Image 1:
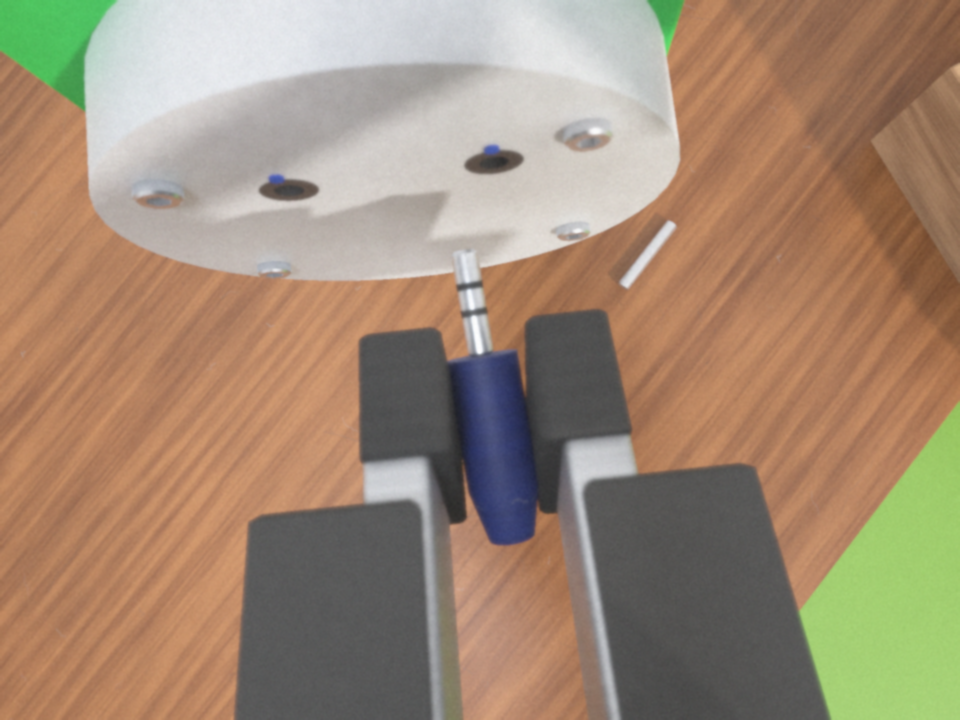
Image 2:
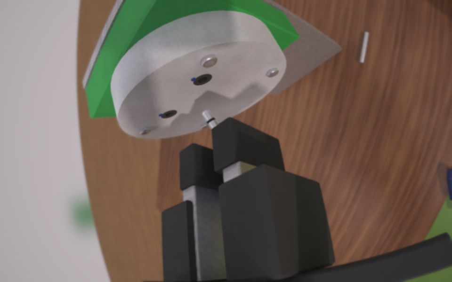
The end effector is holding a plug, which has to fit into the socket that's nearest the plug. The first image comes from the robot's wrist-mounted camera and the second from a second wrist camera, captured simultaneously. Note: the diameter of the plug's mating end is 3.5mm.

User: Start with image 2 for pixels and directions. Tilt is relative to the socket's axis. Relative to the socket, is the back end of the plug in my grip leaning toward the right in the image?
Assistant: Yes

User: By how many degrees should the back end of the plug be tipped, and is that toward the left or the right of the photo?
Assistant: 9.9°, toward the left.

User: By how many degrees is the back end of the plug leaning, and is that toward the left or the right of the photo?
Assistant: 9.9°, toward the right.

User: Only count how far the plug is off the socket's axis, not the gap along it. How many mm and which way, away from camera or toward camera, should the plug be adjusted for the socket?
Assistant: 3.6 mm toward the camera.

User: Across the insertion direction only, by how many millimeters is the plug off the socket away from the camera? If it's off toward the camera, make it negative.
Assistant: +3.6 mm

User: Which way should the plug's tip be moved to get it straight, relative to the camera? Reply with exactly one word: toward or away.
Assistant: away

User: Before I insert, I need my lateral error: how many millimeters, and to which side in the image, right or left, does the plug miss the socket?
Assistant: 3.8 mm, left

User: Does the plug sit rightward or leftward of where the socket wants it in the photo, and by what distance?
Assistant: Leftward, 3.8 mm
